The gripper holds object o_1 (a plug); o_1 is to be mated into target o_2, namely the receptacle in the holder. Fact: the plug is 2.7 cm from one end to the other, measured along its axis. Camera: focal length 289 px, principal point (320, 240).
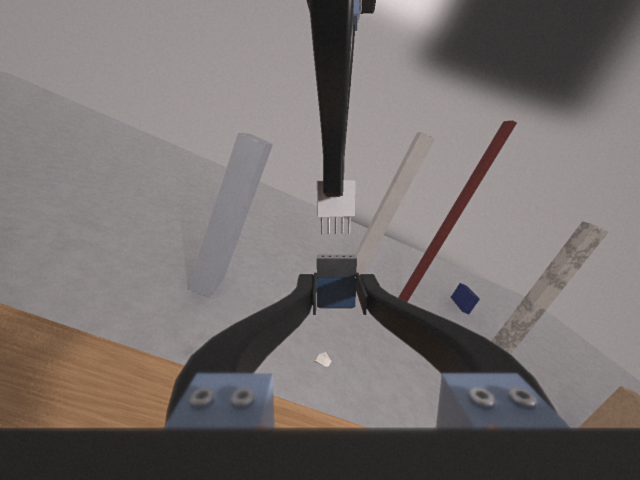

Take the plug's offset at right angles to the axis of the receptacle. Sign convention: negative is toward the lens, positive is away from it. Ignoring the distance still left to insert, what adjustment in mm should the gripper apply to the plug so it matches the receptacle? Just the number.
-6
